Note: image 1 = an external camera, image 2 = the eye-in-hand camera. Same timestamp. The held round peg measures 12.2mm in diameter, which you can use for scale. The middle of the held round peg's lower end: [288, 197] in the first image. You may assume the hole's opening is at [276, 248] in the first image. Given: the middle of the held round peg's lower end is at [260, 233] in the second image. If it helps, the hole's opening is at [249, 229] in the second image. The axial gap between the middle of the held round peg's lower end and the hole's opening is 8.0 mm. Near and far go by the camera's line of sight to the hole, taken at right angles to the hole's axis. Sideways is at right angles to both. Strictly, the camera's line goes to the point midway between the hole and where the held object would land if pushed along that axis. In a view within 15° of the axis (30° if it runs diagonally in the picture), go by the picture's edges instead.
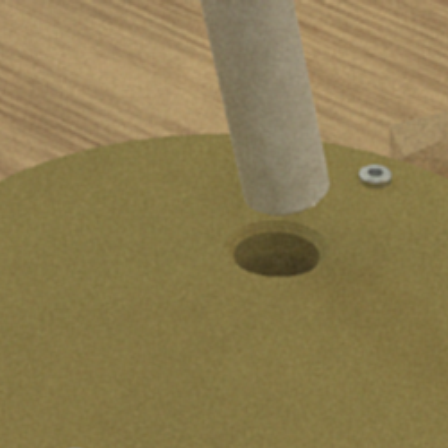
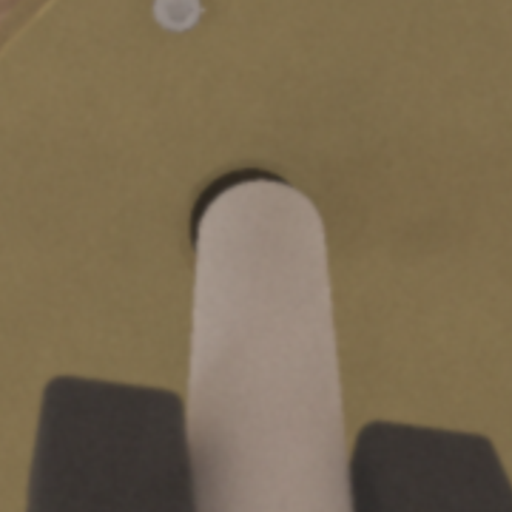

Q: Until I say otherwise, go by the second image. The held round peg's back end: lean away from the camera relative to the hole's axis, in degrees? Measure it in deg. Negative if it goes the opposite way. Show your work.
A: Tip at [260, 233]
30 mm back along its center line: [263, 386]
If it were straight, that would be at [307, 328]
The difference has a component of 36.4 px away from the camera
At about 11.5 px/mm, that's 36.4 / 11.5 = 3.2 mm
Its back end leans asin(3.2 / 30) = 6° that way, so its tip points toward the camera
Answer: 6
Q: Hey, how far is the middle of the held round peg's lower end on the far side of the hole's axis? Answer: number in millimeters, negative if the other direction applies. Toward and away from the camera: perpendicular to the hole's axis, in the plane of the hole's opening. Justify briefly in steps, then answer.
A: The second image: tip at [260, 233], hole at [249, 229]
The first image: tip at [288, 197], hole at [276, 248]
Let g be the gap along the axis, d the offset away from the second image's camera, and s the offset to the right in the second image
s ≈ 0.8 mm
In the second image it looks 0.9 mm out along the axis: 0.28 g + 0.96 d - 0.01 s = 0.9
In the first image it looks 7.1 mm out along the axis: 0.84 g - 0.47 d - 0.27 s = 7.1
Solving: g = 7.9 mm, d = -1.4 mm
Answer: -1.4
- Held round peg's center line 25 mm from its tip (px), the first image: [255, 39]
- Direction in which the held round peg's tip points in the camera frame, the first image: [0.15, 0.73, 0.66]
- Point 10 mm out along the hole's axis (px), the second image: [261, 255]
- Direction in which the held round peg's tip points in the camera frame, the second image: [0.09, -0.51, 0.86]
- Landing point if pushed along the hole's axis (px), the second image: [251, 214]
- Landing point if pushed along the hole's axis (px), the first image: [286, 245]
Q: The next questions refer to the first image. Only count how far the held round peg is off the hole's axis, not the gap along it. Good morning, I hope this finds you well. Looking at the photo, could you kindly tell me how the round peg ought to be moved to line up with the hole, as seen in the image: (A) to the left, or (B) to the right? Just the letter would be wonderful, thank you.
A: A
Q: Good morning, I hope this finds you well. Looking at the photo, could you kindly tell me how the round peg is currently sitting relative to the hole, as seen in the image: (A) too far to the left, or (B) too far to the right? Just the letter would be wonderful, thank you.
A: B
